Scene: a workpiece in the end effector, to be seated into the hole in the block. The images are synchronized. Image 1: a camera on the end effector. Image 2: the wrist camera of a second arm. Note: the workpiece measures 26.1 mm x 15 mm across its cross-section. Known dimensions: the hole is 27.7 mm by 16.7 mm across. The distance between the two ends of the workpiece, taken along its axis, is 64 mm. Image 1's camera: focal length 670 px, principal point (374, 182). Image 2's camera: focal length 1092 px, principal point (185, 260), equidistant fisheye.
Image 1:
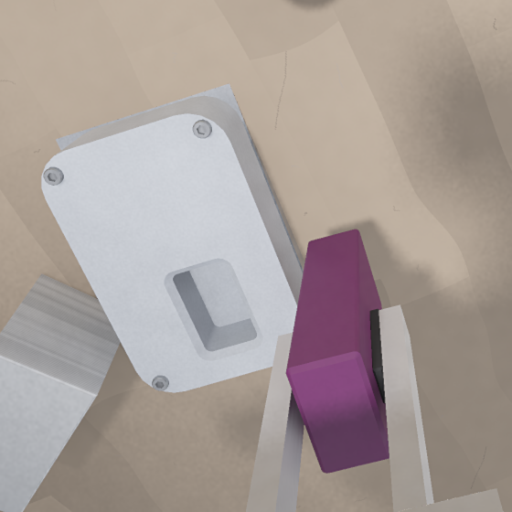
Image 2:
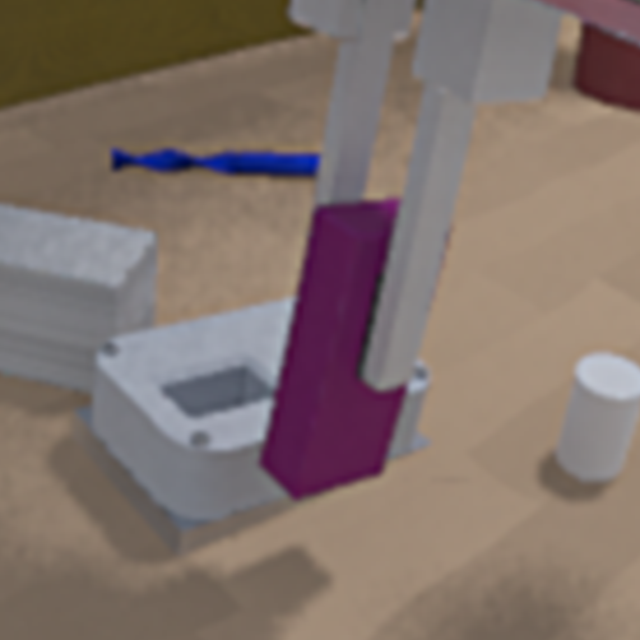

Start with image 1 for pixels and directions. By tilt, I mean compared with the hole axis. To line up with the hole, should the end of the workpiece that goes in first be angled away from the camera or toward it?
toward
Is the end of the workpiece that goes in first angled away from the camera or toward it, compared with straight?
away
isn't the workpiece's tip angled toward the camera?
no
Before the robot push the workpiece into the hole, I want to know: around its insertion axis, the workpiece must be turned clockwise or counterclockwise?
Counterclockwise
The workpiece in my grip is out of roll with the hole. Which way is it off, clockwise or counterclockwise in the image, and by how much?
Clockwise, by 2°.
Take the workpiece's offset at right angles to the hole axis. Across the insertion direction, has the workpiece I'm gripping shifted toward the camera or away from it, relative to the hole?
It has shifted toward the camera.
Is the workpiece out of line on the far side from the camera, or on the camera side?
On the camera side, 20.4 mm.
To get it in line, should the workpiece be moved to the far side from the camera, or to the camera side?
To the far side from the camera, 20.4 mm.
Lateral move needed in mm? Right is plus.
-34.8 mm
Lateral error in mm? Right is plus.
34.8 mm
